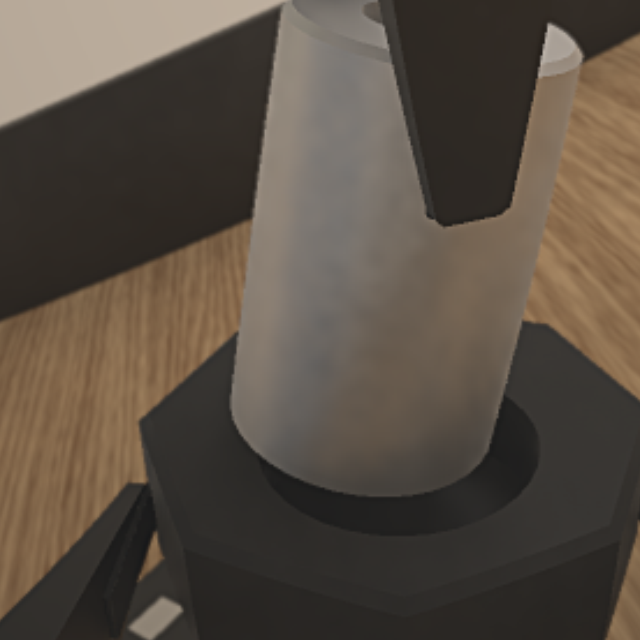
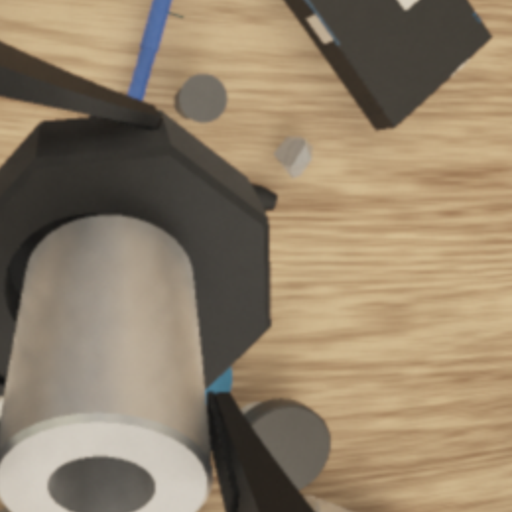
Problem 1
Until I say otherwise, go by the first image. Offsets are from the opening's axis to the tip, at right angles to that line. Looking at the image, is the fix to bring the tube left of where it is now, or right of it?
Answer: The fix is to bring it right.
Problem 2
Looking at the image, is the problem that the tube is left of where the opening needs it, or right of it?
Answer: It's left of it.
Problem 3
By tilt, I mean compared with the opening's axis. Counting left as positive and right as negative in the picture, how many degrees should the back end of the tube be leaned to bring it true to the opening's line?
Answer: 9.5°
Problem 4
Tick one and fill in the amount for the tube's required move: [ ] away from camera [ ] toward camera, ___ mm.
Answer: Toward camera, 2 mm
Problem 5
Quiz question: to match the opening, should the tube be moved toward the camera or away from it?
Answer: Toward it
